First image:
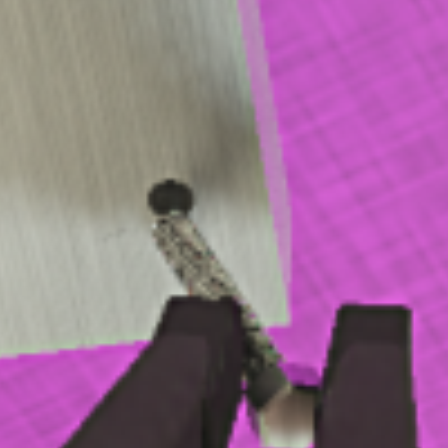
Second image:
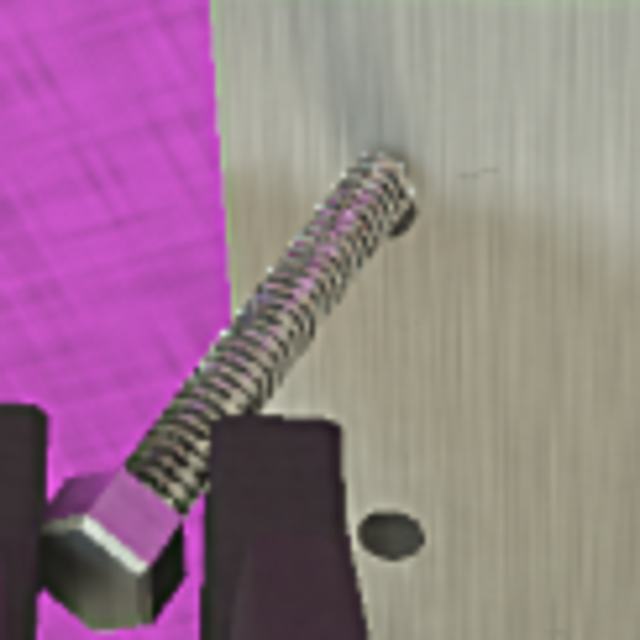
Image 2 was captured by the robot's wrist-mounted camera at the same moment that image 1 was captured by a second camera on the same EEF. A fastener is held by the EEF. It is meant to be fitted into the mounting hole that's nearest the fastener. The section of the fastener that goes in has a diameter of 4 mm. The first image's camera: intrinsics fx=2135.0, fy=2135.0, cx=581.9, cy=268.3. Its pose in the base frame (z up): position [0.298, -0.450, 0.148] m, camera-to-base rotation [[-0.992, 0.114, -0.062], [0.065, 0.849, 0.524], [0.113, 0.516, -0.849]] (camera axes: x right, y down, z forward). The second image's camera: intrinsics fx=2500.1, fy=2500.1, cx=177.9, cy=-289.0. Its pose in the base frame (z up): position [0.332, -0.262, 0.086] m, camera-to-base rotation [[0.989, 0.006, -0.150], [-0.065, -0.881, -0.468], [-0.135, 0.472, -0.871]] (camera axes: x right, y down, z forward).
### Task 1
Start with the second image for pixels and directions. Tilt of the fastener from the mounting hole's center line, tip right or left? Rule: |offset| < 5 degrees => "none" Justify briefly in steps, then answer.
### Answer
Tip at (382, 181)
30 mm back along its center line: (120, 535)
If it were straight, that would be at (341, 599)
The difference has a component of 227.2 px left
At about 21.66 px/mm, that's 227.2 / 21.66 = 10.5 mm
Its tail end leans asin(10.5 / 30) = 20° that way, so its tip points right
=> Right
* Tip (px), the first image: (171, 229)
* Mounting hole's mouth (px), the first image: (171, 200)
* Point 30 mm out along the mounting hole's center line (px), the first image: (152, 382)
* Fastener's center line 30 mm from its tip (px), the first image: (284, 399)
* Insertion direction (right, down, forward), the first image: [-0.11, -0.52, 0.85]
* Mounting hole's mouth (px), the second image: (379, 210)
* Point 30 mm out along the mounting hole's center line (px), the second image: (336, 627)
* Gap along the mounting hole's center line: 0.8 mm
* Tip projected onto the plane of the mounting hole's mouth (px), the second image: (383, 172)
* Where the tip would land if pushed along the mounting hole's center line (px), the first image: (172, 225)

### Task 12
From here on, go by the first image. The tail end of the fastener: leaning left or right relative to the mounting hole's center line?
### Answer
Right

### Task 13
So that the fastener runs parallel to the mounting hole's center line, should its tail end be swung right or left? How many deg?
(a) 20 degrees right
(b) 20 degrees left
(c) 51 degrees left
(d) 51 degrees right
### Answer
b
